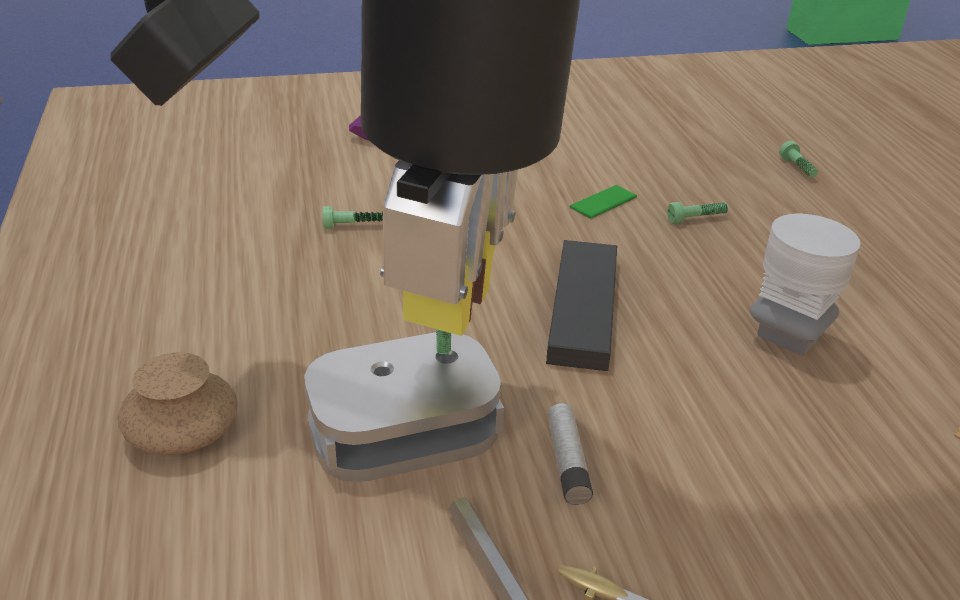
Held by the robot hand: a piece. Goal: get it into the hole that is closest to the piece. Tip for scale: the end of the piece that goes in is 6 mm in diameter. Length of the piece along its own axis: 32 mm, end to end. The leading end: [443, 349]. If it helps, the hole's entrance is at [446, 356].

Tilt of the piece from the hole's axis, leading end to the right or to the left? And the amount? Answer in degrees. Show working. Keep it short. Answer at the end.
Leading end at [443, 349]
10 mm back along its center line: [443, 329]
If it were straight, that would be at [443, 329]
The difference has a component of 0.0 px to the left
At about 2.58 px/mm, that's 0.0 / 2.58 = 0.0 mm
Its top leans asin(0.0 / 10) = 0° that way
Answer: 0°

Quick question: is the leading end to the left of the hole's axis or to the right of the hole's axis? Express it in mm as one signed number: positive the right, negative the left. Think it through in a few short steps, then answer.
Leading end at [443, 349], hole at [446, 356]
Gap along the axis ≈ 0.1 mm
Pushed straight in, it lands at [443, 350]
Its miss has a component of 3.2 px to the left
Scale that way ≈ 2.55 px/mm
Offset = 3.2 / 2.55 = 1.3 mm
Answer: -1.3

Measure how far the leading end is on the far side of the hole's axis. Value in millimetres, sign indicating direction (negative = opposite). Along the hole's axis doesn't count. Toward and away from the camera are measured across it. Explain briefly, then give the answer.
Leading end at [443, 349], hole at [446, 356]
Gap along the axis ≈ 0.1 mm
Pushed straight in, it lands at [443, 350]
Its miss has a component of 6.2 px further from the camera
Scale that way ≈ 1.58 px/mm
Offset = 6.2 / 1.58 = 3.9 mm
Answer: 3.9
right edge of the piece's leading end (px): [451, 350]
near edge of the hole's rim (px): [446, 361]
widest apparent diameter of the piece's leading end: 15 px
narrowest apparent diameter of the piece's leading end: 9 px
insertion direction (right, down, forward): [-0.03, 0.82, 0.57]
